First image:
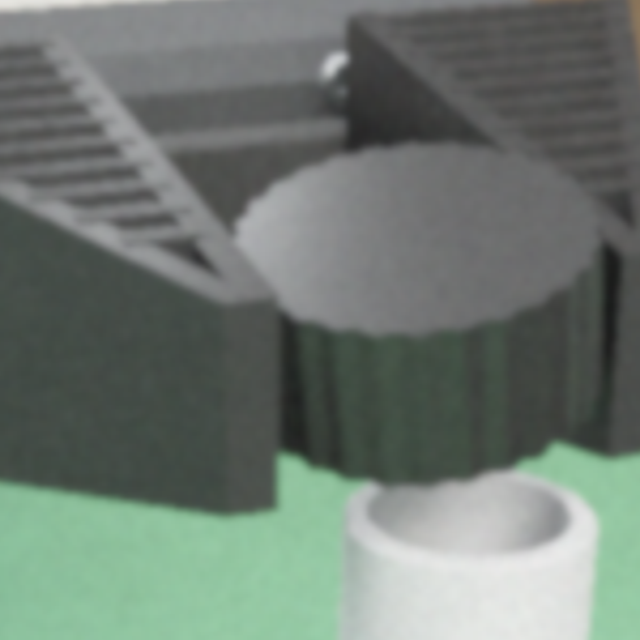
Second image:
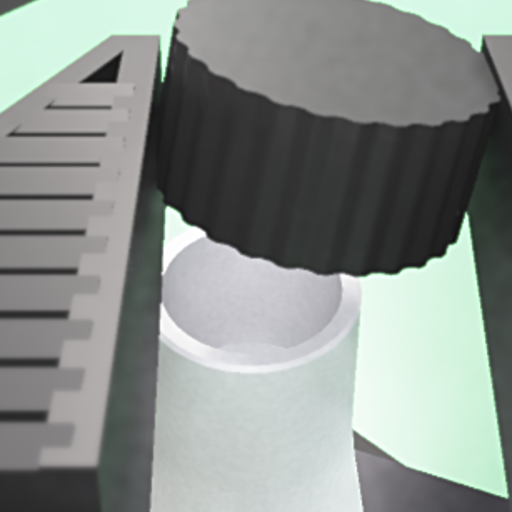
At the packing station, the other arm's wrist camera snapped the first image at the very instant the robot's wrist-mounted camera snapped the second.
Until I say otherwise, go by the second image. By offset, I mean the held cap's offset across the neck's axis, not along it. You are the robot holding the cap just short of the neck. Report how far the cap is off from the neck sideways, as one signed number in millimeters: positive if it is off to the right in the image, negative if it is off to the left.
+5.1 mm
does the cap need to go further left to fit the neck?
yes
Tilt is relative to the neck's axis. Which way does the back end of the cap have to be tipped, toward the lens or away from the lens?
Toward the lens
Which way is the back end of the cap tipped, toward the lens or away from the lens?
Away from the lens
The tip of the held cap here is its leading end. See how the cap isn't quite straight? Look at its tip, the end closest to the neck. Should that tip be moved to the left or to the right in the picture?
Right
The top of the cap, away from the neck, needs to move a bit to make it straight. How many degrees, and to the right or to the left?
10° to the left
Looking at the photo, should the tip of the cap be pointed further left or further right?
It should be pointed further right.
